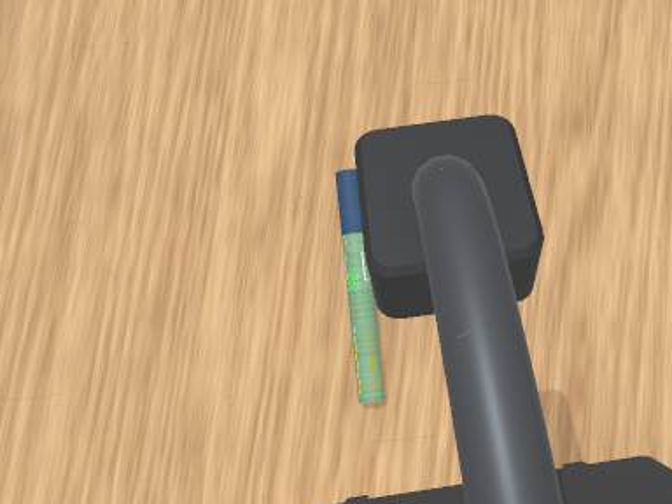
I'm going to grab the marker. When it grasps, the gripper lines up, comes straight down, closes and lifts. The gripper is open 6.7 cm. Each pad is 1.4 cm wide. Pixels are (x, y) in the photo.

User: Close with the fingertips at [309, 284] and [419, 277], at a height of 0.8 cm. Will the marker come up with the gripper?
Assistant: Yes.
